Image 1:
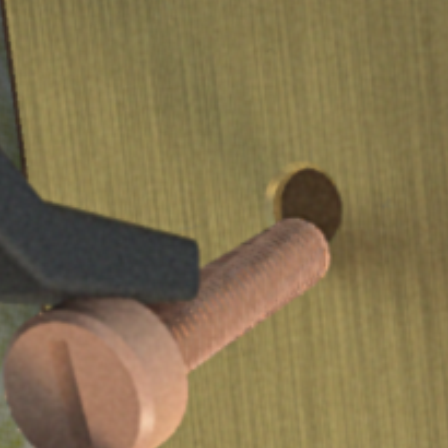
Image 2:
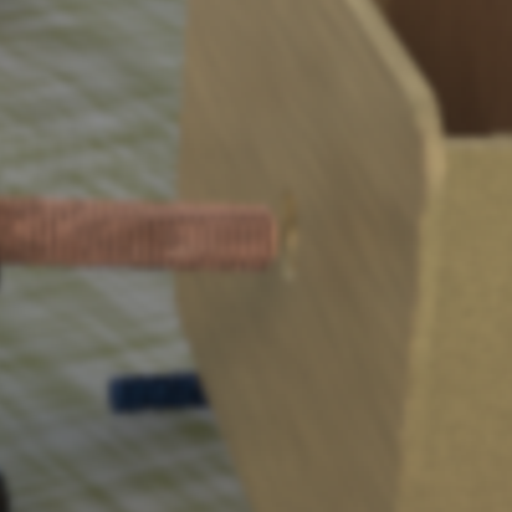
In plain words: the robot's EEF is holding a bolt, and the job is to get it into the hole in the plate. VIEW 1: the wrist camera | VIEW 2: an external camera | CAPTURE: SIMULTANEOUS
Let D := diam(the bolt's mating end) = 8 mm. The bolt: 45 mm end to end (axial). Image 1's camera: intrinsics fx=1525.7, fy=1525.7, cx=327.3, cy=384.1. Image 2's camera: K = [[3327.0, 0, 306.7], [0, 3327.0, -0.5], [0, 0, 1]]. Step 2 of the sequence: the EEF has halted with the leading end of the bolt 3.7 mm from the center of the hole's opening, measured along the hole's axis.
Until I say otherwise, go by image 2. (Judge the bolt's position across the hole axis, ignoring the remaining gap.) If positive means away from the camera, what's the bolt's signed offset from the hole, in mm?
-4.6 mm
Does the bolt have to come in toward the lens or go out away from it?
out
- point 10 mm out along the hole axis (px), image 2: x=203, y=235
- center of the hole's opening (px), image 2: x=287, y=233
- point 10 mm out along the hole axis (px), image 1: x=250, y=217
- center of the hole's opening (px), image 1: x=303, y=209
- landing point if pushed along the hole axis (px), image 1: x=316, y=248
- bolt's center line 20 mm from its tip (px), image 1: x=212, y=307
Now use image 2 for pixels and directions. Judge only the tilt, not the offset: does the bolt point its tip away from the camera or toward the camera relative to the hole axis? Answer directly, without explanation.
away
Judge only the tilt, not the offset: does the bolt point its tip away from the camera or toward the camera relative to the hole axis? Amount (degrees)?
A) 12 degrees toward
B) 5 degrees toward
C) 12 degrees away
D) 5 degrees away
C
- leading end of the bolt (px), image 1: x=298, y=251
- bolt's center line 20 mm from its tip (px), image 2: x=102, y=234
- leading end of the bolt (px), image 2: x=264, y=239
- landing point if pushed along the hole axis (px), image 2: x=295, y=238
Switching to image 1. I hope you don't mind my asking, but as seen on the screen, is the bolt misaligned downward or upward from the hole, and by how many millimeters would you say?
Downward, 4.5 mm
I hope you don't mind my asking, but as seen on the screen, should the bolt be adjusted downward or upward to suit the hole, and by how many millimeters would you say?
Upward, 4.5 mm
